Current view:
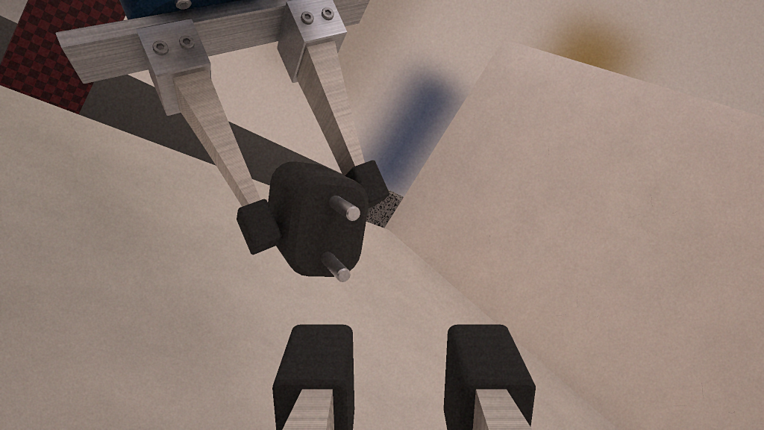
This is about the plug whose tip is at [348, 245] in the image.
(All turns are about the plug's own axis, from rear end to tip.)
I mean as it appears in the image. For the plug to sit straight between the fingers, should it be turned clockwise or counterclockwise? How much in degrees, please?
24° counterclockwise
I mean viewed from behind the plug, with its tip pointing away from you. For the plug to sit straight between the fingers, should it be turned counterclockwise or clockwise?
Clockwise
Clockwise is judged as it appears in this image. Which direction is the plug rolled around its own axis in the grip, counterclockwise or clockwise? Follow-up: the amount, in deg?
24° clockwise
